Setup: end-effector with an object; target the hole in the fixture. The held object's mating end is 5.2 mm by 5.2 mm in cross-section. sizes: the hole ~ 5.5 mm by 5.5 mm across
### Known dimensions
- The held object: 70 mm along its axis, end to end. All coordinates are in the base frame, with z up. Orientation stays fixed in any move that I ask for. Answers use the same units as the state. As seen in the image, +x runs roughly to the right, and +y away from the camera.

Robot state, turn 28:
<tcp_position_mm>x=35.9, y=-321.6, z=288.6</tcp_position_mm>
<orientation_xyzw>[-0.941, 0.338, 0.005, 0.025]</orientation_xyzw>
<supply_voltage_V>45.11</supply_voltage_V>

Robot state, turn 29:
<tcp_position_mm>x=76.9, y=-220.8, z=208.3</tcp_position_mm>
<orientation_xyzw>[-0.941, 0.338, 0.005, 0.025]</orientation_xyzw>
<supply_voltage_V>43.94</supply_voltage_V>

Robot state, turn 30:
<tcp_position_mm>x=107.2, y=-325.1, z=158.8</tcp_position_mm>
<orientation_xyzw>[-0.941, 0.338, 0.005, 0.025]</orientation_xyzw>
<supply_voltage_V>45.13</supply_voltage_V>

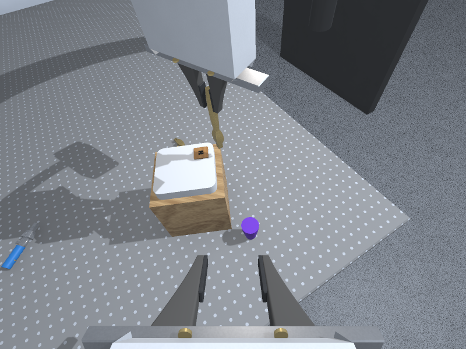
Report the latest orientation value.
[-0.941, 0.338, 0.005, 0.025]

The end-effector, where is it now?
x=107.2, y=-325.1, z=158.8

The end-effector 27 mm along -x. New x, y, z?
x=80.2, y=-325.1, z=158.8
